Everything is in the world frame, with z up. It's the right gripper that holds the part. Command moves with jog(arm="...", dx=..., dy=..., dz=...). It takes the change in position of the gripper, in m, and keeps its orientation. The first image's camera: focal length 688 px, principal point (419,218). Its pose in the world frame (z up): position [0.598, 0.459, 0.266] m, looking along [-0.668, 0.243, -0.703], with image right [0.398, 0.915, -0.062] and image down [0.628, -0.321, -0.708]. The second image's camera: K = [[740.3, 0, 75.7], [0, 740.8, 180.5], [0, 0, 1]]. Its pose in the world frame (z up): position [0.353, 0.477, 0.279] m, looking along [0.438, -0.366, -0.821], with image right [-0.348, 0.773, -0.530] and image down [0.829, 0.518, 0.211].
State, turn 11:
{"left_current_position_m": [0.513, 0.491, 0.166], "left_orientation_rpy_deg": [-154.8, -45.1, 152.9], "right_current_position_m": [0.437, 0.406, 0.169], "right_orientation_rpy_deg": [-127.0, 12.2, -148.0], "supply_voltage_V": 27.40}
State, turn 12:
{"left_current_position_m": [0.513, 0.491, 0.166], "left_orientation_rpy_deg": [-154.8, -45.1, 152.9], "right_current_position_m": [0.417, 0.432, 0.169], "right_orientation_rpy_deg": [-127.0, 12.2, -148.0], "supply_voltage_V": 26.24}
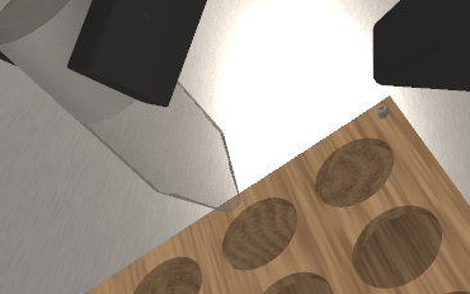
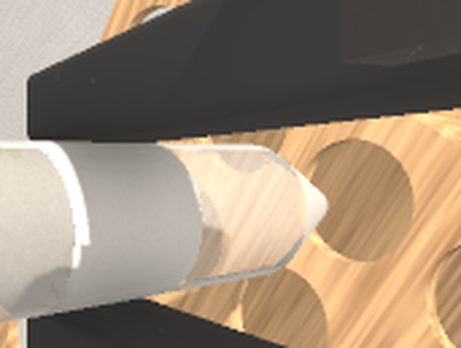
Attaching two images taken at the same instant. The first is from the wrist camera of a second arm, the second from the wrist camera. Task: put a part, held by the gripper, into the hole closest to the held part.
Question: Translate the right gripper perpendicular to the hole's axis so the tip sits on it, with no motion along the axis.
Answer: jog(arm="right", dx=0.000, dy=0.000, dz=0.000)
